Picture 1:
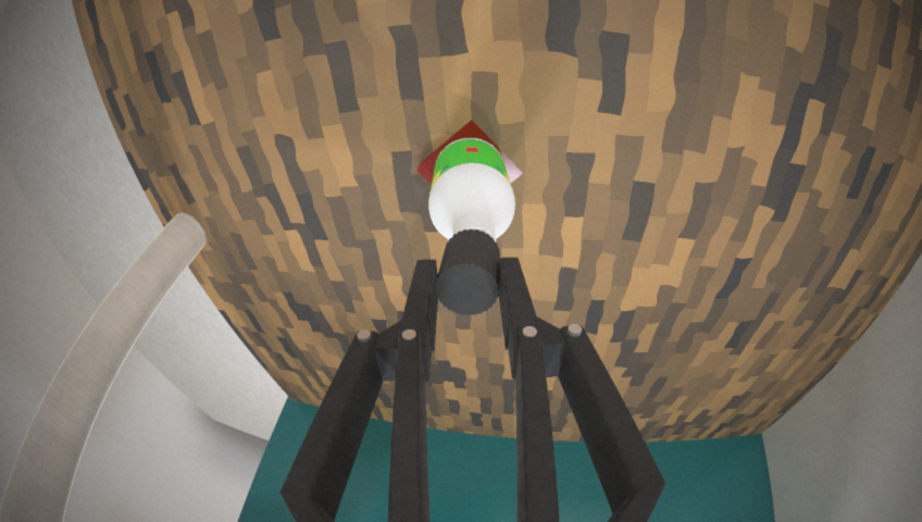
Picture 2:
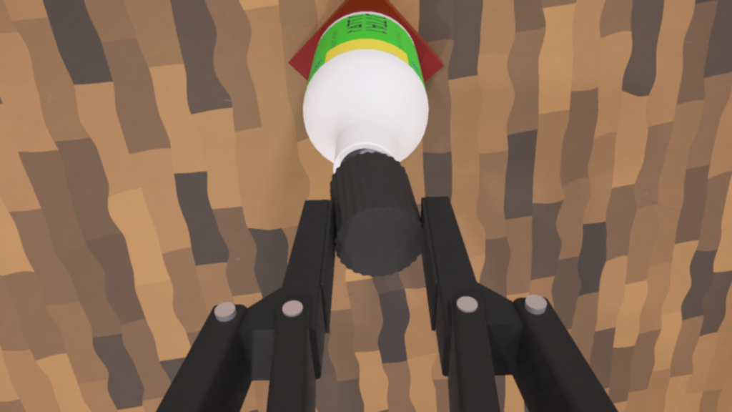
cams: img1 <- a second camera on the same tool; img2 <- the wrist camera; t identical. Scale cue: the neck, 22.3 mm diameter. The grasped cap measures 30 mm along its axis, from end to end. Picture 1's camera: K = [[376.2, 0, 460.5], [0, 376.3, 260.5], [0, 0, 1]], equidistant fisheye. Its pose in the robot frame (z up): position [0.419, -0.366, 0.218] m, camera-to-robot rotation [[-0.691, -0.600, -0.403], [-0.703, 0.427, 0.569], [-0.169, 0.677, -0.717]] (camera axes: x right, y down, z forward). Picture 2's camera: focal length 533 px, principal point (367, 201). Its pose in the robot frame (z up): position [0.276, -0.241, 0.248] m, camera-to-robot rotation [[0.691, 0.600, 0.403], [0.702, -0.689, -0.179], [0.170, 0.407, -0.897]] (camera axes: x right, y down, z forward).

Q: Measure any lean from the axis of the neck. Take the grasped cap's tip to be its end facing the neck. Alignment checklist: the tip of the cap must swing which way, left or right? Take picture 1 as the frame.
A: left
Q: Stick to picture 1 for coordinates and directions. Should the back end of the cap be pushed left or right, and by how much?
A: Right, 6°
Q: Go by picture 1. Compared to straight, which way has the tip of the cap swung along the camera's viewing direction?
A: Away from the camera
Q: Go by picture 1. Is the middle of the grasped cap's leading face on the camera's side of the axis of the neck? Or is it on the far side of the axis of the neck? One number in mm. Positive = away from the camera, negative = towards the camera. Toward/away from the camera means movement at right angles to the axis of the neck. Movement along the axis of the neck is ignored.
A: -1
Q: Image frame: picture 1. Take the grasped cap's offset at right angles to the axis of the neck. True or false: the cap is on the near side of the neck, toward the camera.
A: True
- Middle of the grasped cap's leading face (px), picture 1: (472, 253)
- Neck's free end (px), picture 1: (474, 247)
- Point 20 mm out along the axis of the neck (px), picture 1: (475, 270)
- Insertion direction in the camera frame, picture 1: [0.00, -0.56, 0.83]
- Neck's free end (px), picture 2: (365, 171)
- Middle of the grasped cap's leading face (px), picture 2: (369, 186)
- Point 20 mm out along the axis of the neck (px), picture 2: (365, 203)
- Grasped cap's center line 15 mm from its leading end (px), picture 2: (374, 212)
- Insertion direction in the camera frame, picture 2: [0.00, -0.56, 0.83]
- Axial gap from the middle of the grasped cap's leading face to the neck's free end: 8 mm
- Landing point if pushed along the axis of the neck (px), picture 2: (369, 174)
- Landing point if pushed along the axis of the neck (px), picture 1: (471, 245)
